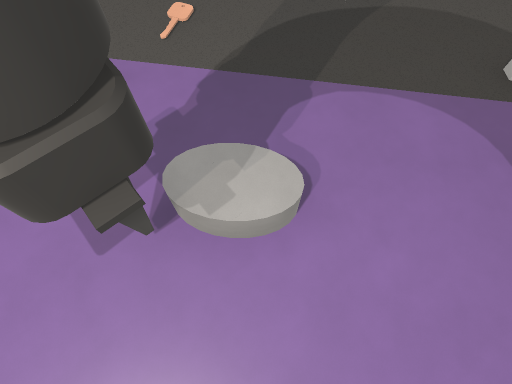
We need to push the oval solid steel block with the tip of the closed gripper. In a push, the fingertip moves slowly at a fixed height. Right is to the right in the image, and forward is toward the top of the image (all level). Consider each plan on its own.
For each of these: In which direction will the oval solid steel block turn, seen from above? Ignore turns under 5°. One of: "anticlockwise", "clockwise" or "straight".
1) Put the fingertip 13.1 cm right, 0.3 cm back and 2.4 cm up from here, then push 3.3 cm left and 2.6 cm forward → anticlockwise
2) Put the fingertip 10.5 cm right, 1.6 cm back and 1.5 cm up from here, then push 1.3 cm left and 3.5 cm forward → anticlockwise
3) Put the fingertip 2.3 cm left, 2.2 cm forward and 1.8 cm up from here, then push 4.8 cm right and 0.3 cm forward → straight
